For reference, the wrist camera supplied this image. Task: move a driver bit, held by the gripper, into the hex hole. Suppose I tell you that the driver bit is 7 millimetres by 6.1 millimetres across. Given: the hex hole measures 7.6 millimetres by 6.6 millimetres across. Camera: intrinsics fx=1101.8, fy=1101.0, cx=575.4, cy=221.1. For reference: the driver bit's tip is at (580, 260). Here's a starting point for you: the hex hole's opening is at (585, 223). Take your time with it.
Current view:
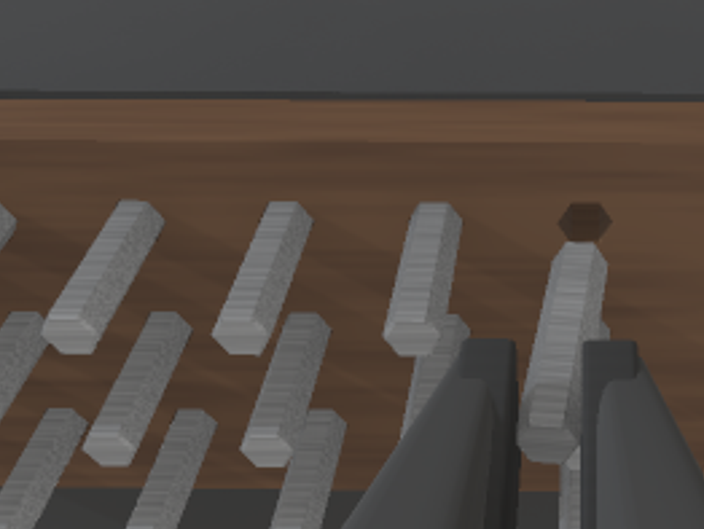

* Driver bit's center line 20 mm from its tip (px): (560, 366)
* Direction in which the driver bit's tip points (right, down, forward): [0.12, -0.56, 0.82]
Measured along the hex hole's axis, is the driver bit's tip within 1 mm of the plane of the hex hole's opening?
No
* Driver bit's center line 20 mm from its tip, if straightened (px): (579, 367)
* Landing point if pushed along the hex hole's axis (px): (581, 219)
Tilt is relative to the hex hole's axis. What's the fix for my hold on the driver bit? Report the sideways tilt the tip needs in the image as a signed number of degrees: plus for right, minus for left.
-6.0°
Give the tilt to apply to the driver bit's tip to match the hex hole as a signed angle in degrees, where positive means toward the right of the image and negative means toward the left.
-6.0°
